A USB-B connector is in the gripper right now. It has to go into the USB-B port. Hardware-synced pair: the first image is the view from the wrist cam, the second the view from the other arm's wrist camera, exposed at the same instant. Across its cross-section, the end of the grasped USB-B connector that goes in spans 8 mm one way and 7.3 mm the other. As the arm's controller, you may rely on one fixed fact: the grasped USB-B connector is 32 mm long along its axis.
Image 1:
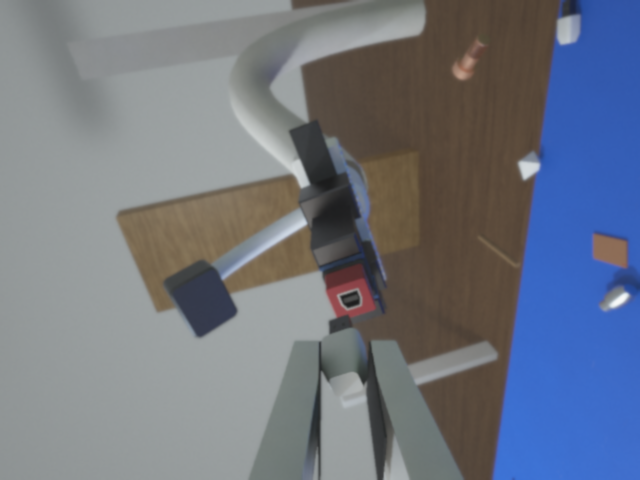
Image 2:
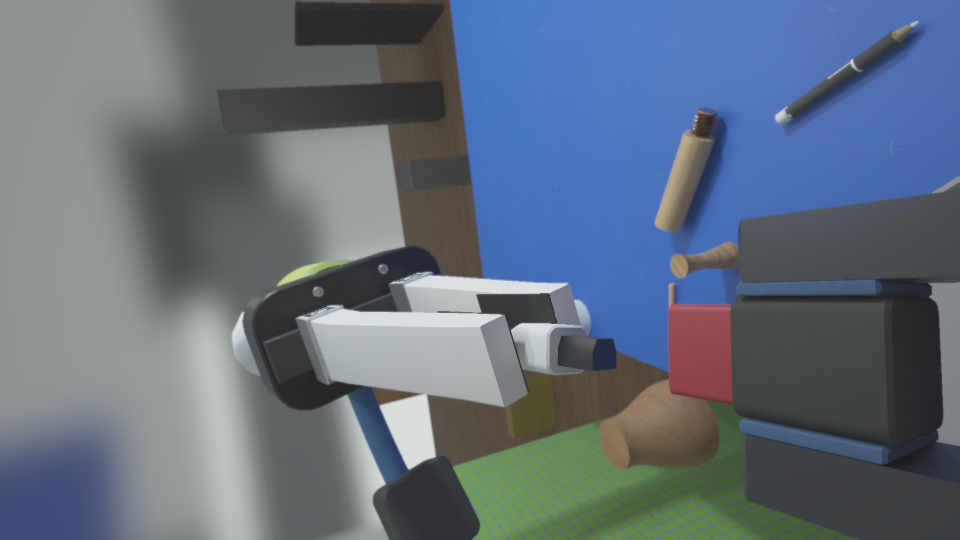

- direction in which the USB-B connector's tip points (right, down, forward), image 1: [0.00, -0.39, 0.92]
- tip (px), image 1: (341, 324)
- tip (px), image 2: (605, 354)
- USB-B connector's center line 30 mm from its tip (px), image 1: (345, 380)
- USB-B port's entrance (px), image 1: (350, 299)
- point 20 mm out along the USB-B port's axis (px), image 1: (354, 327)

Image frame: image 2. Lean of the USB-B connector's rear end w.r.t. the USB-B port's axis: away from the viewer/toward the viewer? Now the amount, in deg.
0°
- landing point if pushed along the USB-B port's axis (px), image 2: (683, 364)
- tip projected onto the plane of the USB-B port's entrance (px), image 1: (339, 296)
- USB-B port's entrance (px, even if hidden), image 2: (695, 347)

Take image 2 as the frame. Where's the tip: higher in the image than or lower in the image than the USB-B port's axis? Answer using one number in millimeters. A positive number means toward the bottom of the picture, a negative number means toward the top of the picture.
3.6

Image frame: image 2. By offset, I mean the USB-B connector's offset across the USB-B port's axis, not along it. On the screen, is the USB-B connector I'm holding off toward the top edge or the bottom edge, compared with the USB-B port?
bottom

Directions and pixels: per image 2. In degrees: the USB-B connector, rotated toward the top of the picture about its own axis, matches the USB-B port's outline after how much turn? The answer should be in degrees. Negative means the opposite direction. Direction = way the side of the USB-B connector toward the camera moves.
-1

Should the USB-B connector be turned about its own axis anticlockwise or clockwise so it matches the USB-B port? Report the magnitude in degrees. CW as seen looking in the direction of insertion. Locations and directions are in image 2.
clockwise, 1°

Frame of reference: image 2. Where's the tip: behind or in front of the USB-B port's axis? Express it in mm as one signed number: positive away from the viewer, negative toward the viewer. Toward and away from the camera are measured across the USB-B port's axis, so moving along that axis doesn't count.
-3.6

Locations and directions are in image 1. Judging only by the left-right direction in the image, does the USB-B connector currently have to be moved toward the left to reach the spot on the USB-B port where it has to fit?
No
